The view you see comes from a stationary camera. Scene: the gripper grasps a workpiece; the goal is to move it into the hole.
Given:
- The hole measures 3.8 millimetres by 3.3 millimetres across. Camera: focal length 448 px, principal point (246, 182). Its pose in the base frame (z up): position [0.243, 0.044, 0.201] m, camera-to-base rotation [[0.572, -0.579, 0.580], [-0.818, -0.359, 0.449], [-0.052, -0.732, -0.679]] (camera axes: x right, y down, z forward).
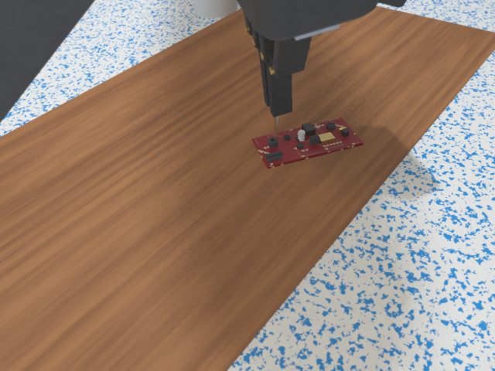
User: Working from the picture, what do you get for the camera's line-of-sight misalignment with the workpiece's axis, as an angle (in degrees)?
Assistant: 63
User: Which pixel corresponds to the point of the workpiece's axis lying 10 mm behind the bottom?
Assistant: (276, 123)
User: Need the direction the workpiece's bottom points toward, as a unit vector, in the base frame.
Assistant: [-0.17, -0.05, -0.98]
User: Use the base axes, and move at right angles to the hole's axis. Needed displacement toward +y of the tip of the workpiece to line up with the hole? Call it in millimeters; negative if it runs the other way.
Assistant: +2
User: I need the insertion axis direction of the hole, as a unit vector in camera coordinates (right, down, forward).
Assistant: [0.05, 0.73, 0.68]
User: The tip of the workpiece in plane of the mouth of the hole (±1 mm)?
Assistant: No
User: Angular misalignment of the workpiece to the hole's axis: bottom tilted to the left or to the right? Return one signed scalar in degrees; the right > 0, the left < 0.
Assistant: -3
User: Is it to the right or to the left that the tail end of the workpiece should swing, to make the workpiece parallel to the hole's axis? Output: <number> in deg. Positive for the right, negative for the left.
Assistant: -3
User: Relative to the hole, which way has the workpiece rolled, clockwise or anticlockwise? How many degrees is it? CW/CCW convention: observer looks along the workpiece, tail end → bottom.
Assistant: Unclear from this view: probably between 47° clockwise and 39° anticlockwise. I'd look again from closer, or from another side.
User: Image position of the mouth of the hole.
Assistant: (272, 139)
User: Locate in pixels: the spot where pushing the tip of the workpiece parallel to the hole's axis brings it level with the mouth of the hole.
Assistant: (275, 140)
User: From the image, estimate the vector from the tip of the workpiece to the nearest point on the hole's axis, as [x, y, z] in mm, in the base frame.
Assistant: [-0.3, 2.4, 0.0]
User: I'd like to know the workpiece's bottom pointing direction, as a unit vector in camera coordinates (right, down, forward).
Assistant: [-0.01, 0.83, 0.55]
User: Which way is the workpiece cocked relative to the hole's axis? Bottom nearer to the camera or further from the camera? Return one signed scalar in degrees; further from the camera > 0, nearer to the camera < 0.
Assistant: -10
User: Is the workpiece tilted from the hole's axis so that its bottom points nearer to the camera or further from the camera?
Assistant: Nearer
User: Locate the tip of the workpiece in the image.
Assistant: (275, 136)
